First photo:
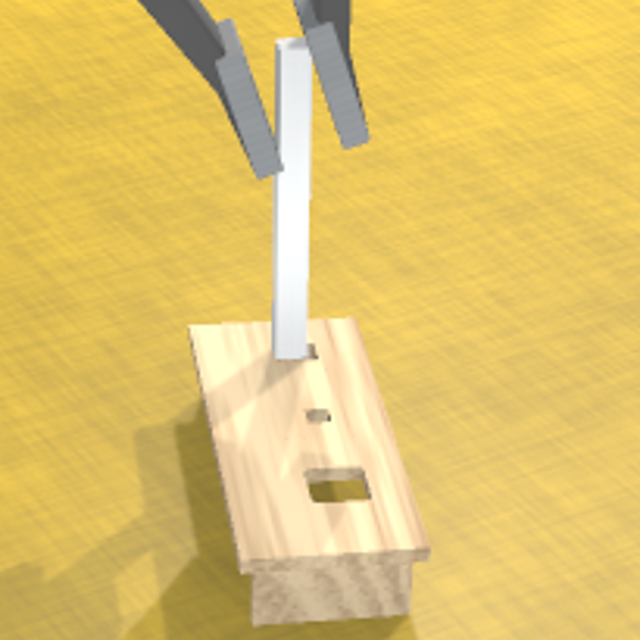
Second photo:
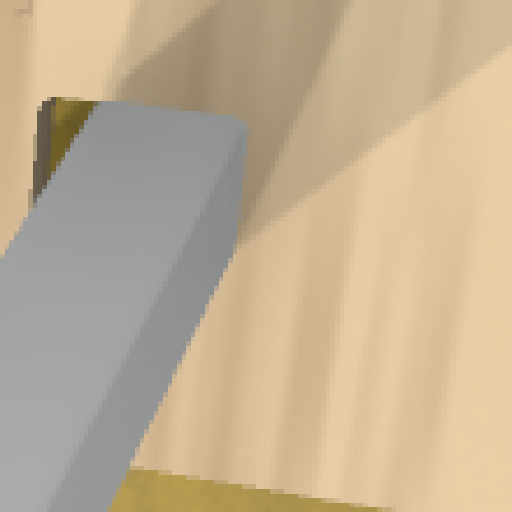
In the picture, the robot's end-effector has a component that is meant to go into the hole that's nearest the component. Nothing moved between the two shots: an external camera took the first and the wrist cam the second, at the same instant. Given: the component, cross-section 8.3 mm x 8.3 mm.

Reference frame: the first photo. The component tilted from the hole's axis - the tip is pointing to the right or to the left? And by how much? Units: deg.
1° right
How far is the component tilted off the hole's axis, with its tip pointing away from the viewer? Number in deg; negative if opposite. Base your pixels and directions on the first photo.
-6
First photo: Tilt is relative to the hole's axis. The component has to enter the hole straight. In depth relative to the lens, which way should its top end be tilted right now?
Toward the lens
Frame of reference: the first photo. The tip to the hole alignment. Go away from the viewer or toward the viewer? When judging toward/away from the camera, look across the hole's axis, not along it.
away
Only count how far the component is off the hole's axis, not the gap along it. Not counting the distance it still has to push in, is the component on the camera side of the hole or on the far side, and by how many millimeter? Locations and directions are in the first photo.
On the camera side, 1.3 mm.
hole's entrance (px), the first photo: (300,352)
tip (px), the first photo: (289,352)
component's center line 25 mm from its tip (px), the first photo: (290,265)
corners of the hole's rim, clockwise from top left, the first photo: (281,344), (313,343), (318,360), (286,361)
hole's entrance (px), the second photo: (111,182)
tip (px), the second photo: (165,178)
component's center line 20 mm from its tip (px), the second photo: (71,349)
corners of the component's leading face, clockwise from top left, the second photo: (95,96), (251,116), (235,259), (84,237)
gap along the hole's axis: 0.5 mm
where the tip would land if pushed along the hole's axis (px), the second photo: (168,175)
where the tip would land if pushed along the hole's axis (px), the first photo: (289,354)
